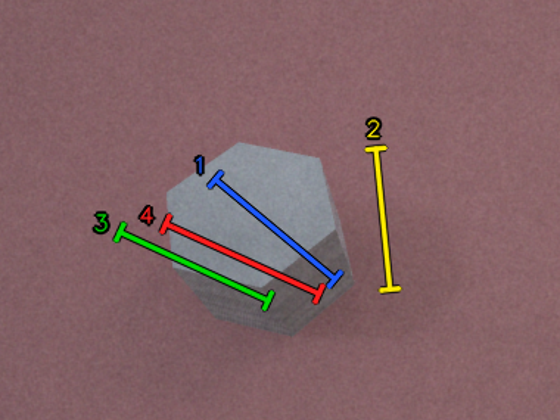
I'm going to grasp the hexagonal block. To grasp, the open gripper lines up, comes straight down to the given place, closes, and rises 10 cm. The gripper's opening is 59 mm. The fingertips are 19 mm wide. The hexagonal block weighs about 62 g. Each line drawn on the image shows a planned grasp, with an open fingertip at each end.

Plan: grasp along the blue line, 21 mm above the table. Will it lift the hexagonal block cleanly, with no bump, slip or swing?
Yes
